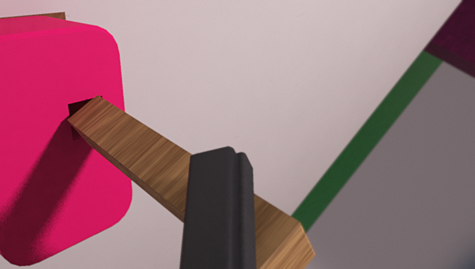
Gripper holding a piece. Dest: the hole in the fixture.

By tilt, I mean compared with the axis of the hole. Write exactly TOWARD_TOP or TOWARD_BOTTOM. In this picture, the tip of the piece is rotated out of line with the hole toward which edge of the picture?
TOWARD_TOP

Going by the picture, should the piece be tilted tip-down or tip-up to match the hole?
tip-down

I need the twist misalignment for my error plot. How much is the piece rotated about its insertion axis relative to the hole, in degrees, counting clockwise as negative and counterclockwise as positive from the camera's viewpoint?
31°

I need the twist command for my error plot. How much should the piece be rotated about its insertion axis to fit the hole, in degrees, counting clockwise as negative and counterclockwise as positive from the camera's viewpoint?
-31°

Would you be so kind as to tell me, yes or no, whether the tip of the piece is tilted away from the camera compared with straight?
Yes
